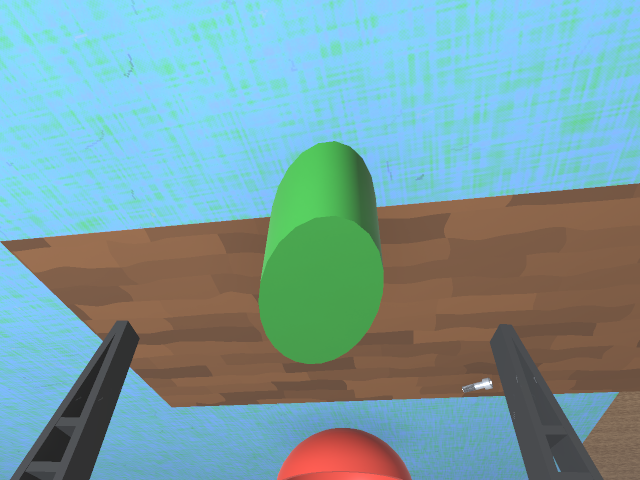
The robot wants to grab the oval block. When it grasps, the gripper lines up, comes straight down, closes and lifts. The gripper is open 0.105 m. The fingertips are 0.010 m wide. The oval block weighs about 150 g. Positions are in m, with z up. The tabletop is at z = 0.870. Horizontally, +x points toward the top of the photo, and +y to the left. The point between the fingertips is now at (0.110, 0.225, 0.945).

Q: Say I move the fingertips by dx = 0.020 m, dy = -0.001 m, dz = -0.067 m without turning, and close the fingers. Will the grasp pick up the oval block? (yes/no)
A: no

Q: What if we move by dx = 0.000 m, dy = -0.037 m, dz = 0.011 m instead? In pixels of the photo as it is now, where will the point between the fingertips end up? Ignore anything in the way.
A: (447, 369)

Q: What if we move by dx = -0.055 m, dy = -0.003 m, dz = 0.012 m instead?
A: (322, 437)
